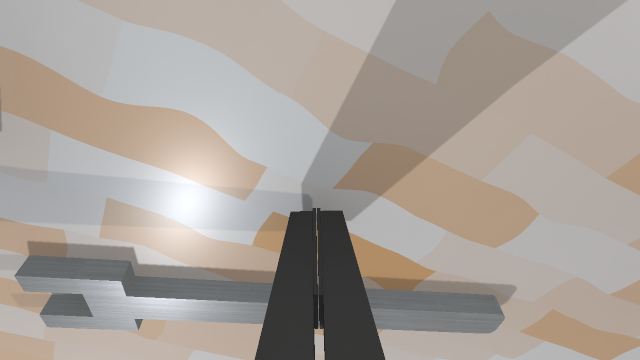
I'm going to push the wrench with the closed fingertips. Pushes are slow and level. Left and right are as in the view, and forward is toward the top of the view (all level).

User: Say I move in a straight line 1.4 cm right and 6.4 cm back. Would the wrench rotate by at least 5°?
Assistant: Yes

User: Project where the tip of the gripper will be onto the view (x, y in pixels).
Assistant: (350, 329)

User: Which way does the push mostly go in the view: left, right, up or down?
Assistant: down
